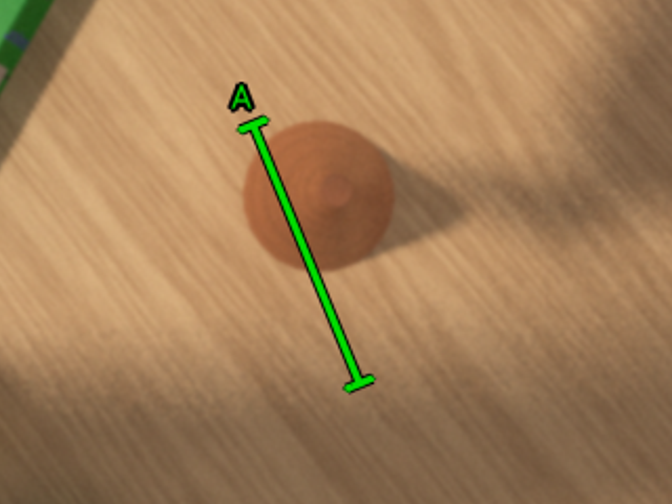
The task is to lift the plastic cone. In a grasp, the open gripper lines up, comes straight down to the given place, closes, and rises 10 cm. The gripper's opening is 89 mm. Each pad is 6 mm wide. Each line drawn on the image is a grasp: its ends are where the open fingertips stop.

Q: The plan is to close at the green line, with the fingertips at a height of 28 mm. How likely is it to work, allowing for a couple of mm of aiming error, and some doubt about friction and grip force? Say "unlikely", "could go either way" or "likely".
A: unlikely
